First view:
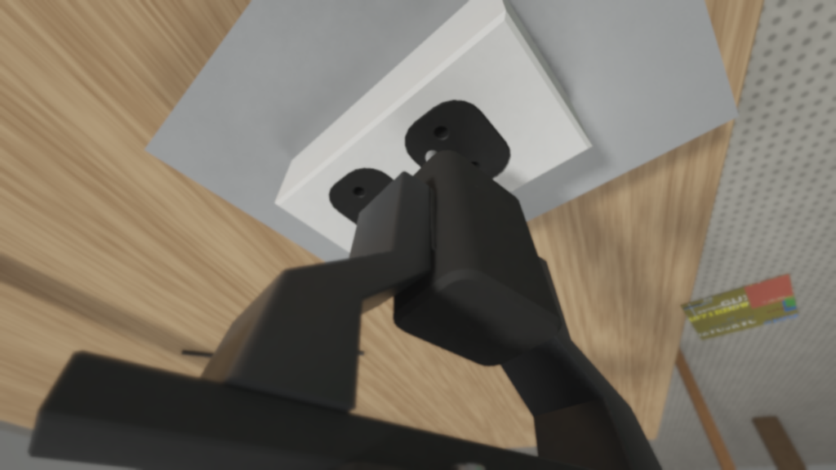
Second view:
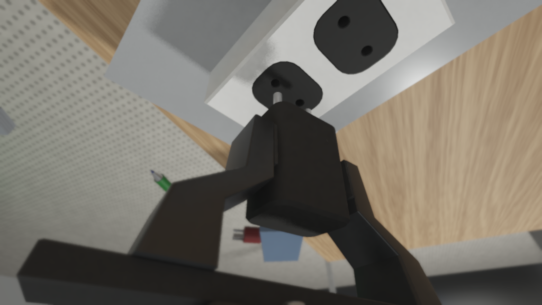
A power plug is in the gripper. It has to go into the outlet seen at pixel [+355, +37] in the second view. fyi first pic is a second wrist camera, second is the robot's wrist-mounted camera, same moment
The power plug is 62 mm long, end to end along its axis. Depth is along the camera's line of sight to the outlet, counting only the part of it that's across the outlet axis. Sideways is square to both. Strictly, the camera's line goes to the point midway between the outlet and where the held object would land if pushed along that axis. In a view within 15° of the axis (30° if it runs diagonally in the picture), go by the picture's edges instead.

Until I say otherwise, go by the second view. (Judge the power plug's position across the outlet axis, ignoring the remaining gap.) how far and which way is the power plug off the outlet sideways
35.6 mm left
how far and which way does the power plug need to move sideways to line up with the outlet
35.6 mm right
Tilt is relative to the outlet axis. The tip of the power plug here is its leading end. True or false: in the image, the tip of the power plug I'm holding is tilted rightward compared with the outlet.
True
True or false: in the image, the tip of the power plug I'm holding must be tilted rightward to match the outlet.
False
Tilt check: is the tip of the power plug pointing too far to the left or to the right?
right
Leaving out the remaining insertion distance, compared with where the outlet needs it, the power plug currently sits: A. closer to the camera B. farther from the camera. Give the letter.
B
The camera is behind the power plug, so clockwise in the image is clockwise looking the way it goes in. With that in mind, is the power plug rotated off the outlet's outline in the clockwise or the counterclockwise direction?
It's rotated off in the counterclockwise direction.
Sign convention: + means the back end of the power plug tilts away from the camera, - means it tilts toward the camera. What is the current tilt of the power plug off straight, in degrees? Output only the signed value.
+3
